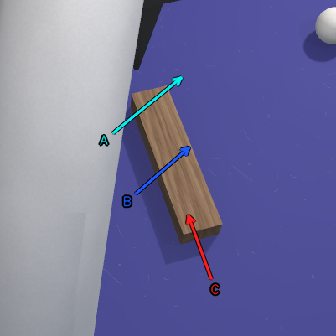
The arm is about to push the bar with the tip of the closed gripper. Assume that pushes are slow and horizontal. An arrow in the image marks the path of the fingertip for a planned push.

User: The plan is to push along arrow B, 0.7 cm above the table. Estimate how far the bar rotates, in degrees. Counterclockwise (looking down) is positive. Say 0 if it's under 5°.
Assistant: 0
